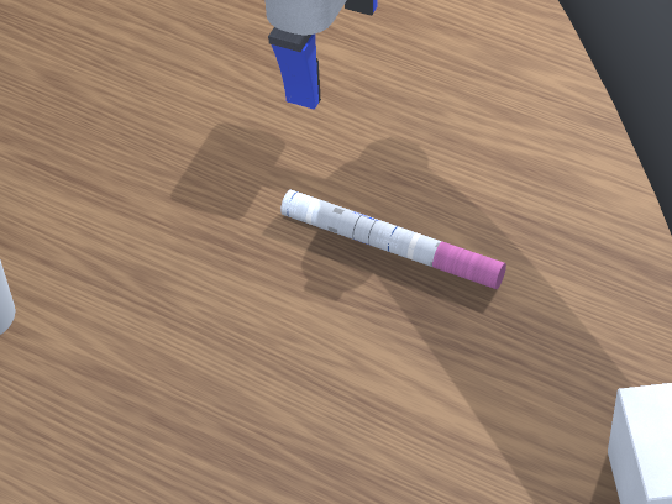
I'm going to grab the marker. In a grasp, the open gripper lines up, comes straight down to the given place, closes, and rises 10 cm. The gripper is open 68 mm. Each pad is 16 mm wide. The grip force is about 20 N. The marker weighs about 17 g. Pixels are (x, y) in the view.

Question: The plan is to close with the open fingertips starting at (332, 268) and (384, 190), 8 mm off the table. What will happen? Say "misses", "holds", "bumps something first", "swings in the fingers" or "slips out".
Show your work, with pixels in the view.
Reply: Way in: clear.
The fingers overlap it by 8 mm from their tips.
Width at the pads: 15 mm
Once gripped, the pads press on it about 5° from head-on.
Weight: about 17 g
Center of mass: (392, 238), 21 mm horizontally from the middle of where it's gripped
The pads can hold that.
Answer: holds
